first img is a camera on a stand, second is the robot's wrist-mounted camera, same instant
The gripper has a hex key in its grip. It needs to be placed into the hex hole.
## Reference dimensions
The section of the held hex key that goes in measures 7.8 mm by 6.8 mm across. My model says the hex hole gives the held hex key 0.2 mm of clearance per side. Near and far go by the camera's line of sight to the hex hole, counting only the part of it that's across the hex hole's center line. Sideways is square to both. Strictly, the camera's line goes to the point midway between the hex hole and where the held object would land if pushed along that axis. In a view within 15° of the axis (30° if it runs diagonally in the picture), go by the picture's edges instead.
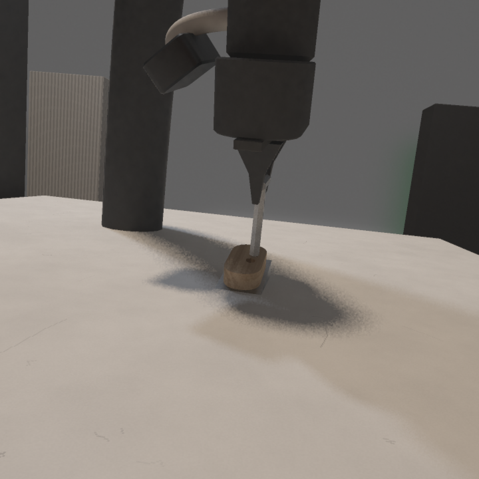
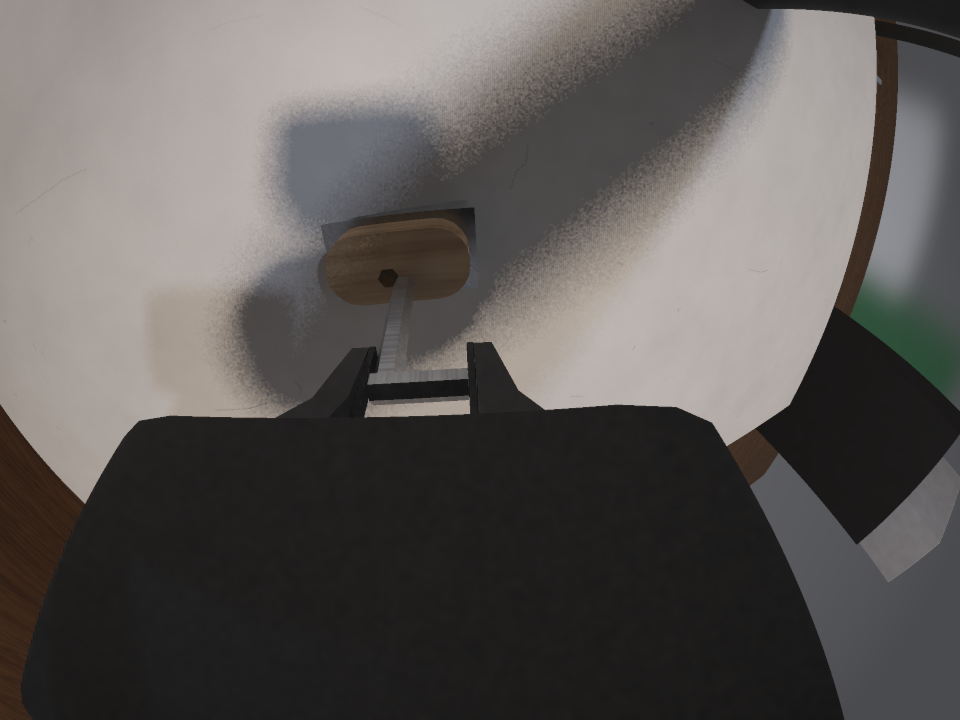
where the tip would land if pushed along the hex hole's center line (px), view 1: [254, 257]
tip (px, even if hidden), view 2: [404, 283]
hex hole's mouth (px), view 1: [250, 260]

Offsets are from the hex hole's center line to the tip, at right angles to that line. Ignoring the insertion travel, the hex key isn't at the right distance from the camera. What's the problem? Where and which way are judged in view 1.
It's too far from the camera.

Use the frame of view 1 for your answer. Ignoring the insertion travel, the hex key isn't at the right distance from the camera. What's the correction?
Bring it closer to the camera.
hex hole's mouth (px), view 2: [388, 278]
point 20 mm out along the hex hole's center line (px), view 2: [379, 303]
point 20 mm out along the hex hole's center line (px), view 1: [251, 236]
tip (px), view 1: [254, 255]
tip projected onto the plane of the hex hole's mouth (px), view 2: [405, 281]

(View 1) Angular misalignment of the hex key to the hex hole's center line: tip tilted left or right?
left

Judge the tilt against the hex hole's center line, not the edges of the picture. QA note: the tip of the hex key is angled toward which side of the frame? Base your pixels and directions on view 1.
Left
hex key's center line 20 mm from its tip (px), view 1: [256, 230]
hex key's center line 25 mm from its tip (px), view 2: [397, 320]
